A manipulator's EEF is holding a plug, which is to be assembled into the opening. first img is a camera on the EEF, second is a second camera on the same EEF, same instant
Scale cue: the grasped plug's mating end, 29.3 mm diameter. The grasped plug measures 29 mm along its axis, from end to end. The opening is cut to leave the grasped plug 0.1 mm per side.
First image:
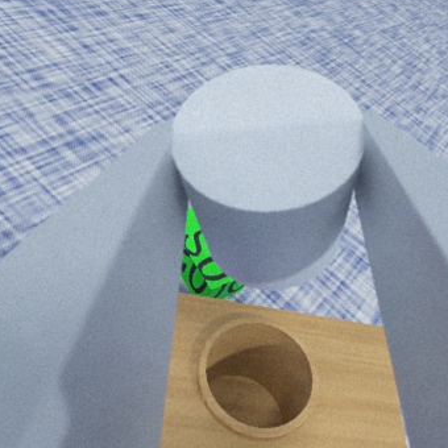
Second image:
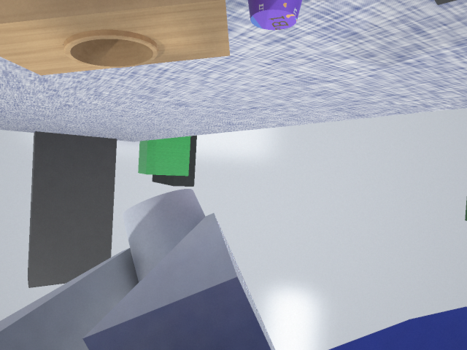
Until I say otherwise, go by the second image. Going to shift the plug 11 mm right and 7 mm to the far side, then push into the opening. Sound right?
No. That move goes the wrong way. Tilt the plug's back end 12° left and 17° to the far side, pivoting on its leading end. Move the plug 11 mm left and 7 mm to the far side. Then guide it straight in.
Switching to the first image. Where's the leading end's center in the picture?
(273,226)
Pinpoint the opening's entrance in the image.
(260,371)
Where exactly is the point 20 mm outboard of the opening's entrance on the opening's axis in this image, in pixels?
(280,328)
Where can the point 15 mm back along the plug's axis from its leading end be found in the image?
(271,182)
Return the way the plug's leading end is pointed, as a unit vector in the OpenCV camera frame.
[0.00, 0.66, 0.75]
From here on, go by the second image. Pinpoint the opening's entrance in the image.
(113,54)
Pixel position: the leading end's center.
(158,203)
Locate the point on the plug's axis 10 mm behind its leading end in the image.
(167,228)
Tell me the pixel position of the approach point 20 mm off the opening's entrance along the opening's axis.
(118,107)
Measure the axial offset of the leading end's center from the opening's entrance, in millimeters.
58
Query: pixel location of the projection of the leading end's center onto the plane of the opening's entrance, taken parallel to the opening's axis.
(142,47)
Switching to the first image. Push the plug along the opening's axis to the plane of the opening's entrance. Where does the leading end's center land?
(214,377)
